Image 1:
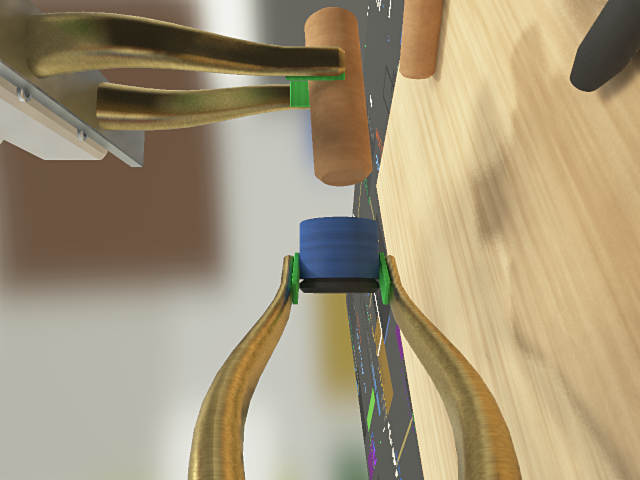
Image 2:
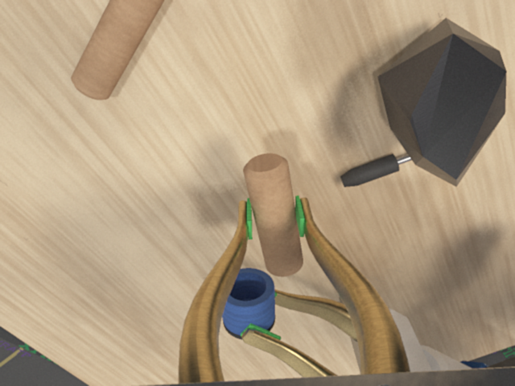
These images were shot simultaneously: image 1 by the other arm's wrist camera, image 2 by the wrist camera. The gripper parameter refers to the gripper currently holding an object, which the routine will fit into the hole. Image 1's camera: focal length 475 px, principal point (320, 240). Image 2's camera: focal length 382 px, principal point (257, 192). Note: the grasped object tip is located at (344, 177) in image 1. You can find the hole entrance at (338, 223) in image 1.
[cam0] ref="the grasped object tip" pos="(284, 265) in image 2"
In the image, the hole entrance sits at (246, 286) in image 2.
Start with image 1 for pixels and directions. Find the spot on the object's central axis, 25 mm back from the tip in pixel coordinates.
(337, 105)
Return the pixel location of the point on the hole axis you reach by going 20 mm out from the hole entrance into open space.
(338, 166)
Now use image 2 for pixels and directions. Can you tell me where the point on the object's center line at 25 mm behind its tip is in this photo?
(276, 225)
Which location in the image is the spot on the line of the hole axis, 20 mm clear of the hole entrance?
(244, 253)
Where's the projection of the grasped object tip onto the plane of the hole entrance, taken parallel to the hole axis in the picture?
(285, 282)
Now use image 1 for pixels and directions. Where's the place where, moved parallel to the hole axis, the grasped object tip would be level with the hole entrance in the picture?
(344, 213)
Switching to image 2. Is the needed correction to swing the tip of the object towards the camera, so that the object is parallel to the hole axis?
yes
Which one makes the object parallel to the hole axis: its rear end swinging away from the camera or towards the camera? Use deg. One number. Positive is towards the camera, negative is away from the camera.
-4
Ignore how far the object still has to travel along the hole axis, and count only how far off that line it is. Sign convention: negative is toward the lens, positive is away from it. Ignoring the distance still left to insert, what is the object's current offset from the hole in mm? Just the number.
1.2
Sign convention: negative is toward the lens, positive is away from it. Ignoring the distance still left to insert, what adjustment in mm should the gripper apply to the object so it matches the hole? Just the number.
-1.2
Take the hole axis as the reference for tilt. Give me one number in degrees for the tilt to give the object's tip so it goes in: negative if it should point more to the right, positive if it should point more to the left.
+8°
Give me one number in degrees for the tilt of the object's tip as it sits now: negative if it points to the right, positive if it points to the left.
-8°
